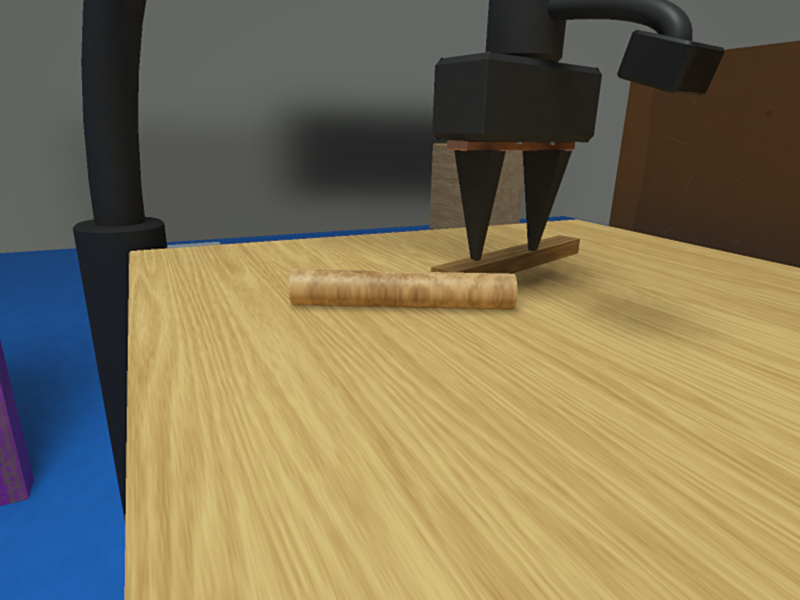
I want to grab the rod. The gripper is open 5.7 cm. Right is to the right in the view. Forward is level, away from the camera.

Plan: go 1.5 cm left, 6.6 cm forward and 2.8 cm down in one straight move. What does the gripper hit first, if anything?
The bar
